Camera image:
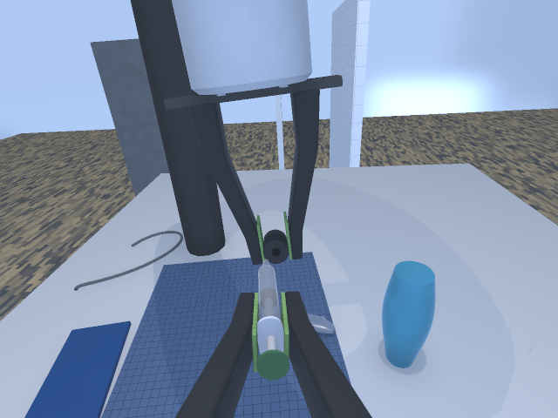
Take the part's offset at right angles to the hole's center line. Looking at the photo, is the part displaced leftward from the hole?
Yes
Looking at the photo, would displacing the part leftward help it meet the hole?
No
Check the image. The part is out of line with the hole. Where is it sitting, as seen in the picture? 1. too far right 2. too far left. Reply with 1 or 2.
2
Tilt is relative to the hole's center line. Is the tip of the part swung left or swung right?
It's swung left.
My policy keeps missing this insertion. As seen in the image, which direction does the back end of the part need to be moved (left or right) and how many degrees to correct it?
Left, 2 degrees
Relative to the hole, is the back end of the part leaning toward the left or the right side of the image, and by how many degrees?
Toward the right side, 2 degrees
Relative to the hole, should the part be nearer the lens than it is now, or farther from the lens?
Nearer
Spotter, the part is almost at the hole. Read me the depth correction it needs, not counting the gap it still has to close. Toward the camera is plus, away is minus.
+2.9 mm
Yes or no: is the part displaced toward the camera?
No
